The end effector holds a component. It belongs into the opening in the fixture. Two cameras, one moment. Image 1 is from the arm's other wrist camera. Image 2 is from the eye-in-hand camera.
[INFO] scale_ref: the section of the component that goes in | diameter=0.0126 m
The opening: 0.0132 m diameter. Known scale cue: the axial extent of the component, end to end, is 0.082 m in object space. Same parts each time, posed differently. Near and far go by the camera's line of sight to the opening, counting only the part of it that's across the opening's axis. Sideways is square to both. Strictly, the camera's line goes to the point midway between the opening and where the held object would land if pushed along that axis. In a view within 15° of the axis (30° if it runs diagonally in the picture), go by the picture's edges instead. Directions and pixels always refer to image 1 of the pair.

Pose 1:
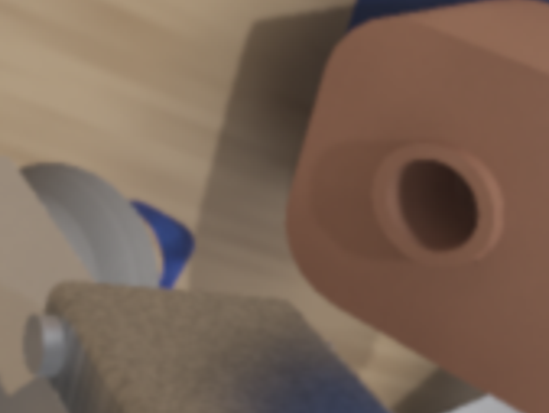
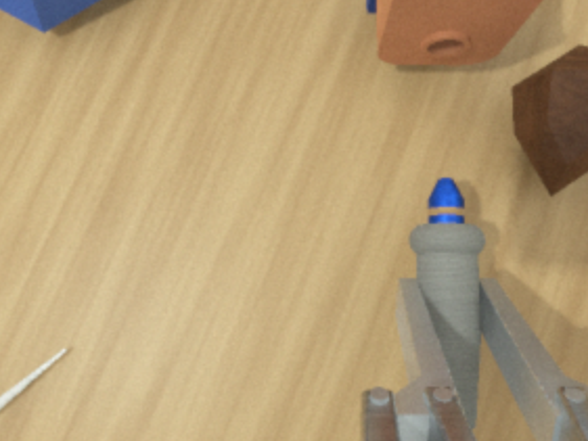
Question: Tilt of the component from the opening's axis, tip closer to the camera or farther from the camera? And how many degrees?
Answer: Farther, 1°

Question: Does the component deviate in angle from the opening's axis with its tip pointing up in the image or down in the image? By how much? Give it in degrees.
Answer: Down, 1°

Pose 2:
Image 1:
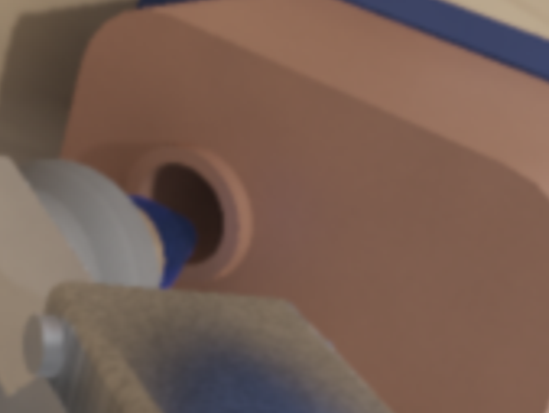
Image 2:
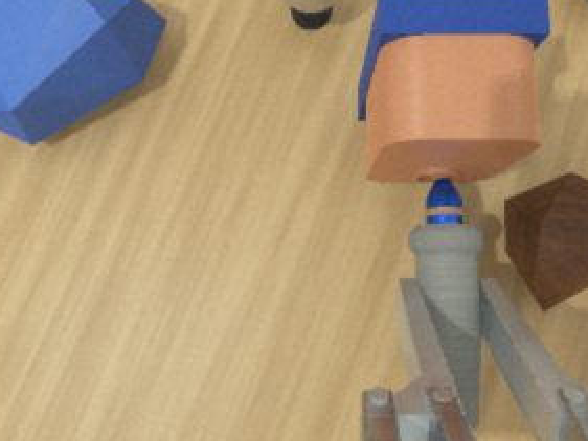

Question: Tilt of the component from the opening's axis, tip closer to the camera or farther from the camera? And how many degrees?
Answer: 0°

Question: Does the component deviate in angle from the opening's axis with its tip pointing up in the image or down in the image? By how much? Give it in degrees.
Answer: 0°
